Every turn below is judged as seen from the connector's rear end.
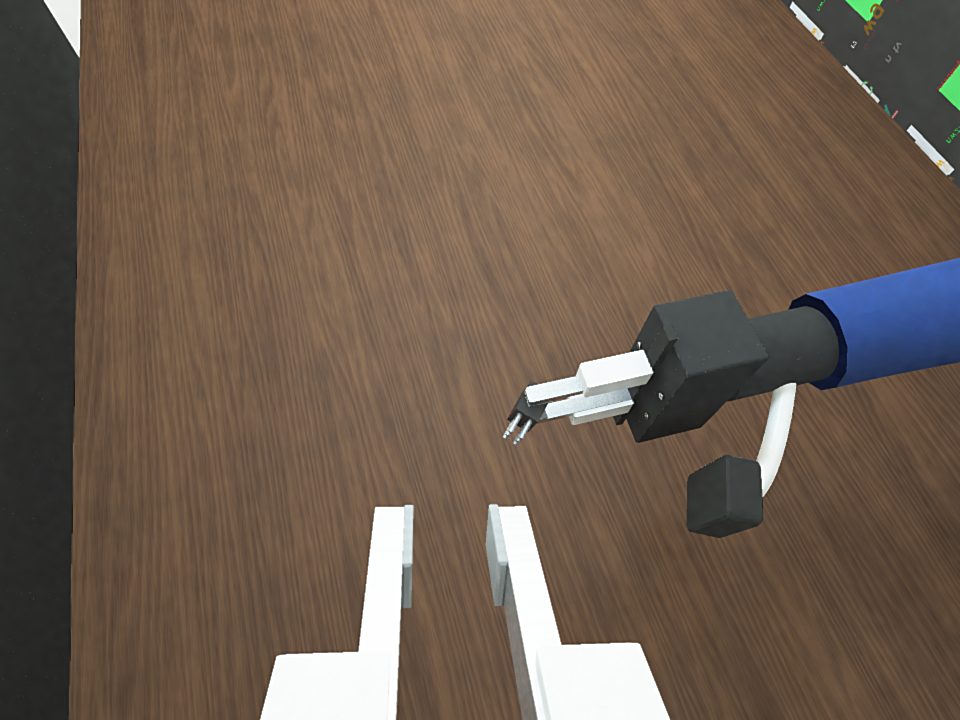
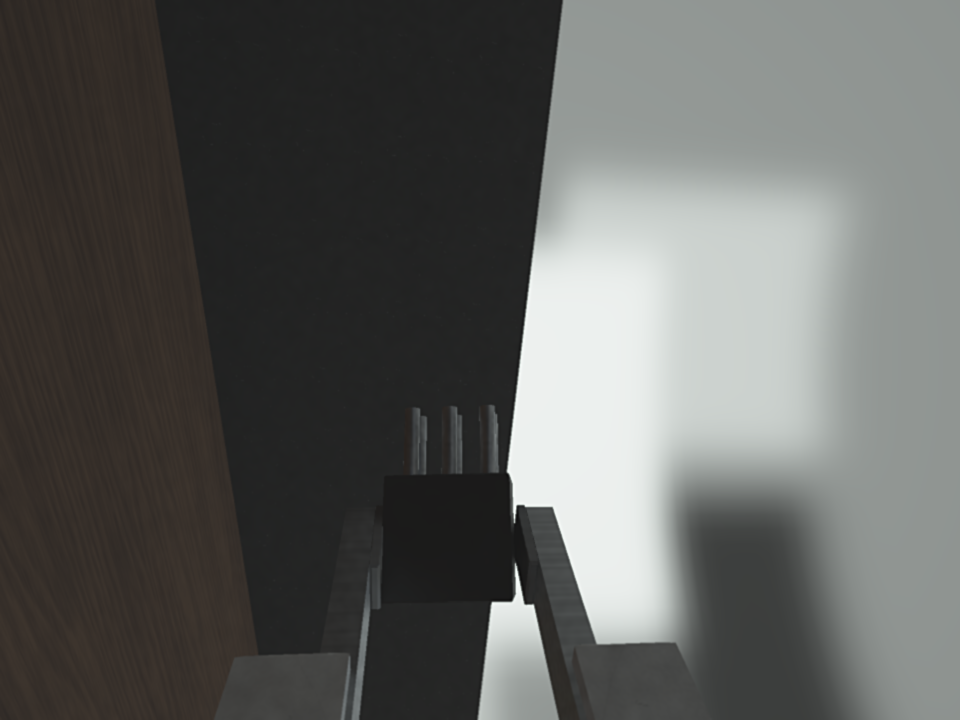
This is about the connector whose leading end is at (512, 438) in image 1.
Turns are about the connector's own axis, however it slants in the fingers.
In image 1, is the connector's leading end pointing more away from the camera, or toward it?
Toward
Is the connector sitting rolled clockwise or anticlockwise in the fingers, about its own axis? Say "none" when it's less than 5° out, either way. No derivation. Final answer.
Anticlockwise
